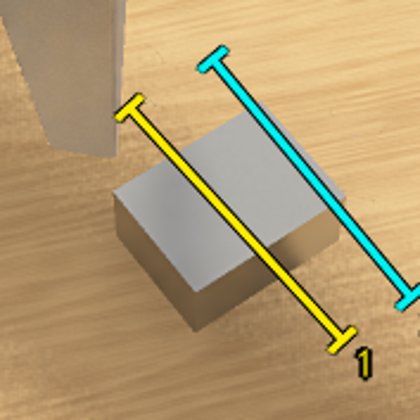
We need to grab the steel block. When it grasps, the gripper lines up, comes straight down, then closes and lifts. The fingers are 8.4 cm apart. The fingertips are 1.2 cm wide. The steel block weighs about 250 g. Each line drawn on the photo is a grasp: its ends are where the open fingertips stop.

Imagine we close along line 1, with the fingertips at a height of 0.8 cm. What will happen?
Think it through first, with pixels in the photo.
Open fingertips: [129, 107] and [342, 340]
Way in: clear.
The fingers overlap it by 1.4 cm from their tips.
Width at the pads: 3.4 cm
Once gripped, the pads press on it head-on.
Weight: about 250 g
Center of mass: [228, 216], 0.1 cm horizontally from the middle of where it's gripped
The pads can hold that.
Answer: It's held firmly, and lifts cleanly.
